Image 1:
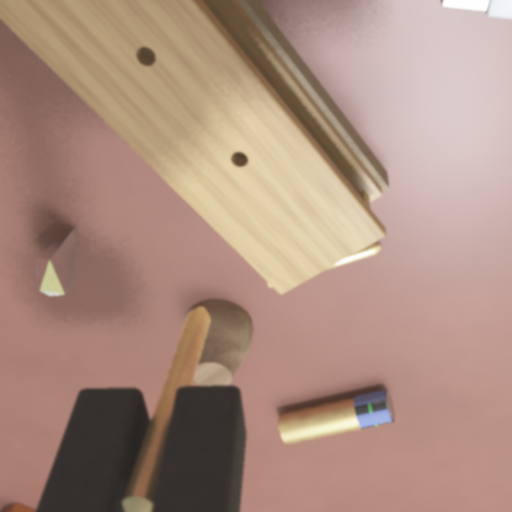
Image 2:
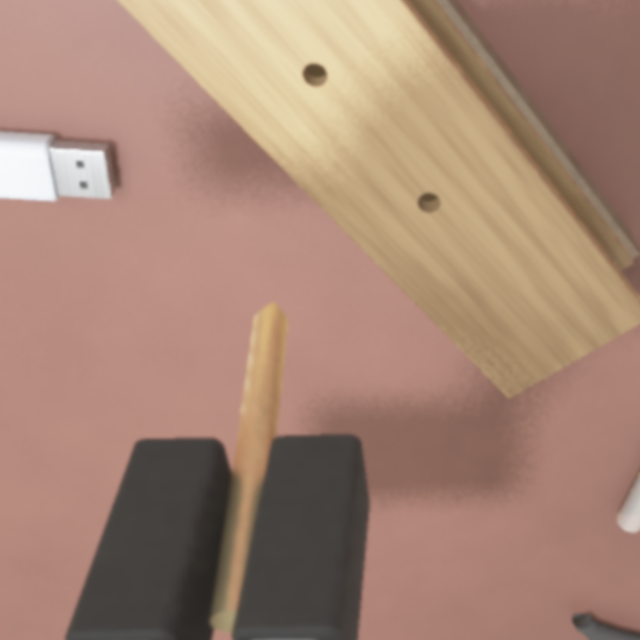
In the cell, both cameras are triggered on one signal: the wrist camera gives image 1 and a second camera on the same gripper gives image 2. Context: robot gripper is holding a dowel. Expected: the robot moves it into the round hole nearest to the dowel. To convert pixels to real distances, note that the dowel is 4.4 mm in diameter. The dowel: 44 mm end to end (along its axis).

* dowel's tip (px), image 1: (201, 310)
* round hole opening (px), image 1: (239, 159)
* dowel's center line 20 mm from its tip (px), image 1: (178, 383)
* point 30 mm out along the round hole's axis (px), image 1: (225, 225)
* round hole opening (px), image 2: (315, 75)
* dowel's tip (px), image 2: (272, 307)
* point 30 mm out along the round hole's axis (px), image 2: (298, 149)
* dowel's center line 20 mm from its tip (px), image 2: (258, 426)
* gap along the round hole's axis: 64.6 mm
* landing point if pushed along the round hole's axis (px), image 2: (316, 101)
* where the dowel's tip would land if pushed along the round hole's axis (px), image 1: (239, 141)

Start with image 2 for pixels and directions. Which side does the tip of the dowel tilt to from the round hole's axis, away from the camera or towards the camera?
towards

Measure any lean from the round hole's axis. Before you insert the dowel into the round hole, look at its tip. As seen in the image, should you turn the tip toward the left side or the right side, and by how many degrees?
The right side, 3 degrees

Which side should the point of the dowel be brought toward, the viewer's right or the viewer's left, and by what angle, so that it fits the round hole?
The viewer's right, 3°

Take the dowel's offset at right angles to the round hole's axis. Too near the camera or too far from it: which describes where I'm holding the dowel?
Too far from it.

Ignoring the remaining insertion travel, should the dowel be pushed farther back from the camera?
No.

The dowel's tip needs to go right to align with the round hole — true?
no

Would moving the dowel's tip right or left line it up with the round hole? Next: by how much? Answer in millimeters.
1.2 mm left
